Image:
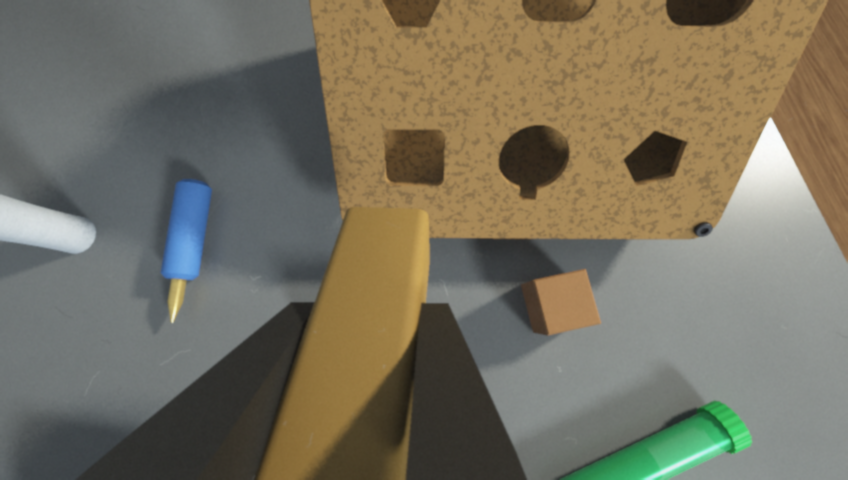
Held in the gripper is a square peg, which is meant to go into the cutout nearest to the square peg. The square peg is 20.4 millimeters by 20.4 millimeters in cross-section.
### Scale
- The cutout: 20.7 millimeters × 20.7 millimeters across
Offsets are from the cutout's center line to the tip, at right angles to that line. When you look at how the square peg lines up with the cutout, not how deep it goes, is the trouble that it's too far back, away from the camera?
Yes
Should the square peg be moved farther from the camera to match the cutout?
No
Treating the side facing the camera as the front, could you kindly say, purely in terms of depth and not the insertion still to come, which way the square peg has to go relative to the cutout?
Toward the front
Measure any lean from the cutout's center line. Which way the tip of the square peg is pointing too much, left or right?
It points too much to the right.
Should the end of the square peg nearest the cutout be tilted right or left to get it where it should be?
left
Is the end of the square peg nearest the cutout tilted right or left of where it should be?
right
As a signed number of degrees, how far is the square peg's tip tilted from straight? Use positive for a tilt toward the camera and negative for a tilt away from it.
+9°
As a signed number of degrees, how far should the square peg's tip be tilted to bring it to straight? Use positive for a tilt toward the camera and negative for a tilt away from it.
-9°
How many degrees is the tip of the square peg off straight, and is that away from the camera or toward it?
9°, toward the camera
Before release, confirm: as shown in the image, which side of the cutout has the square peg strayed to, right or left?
Left
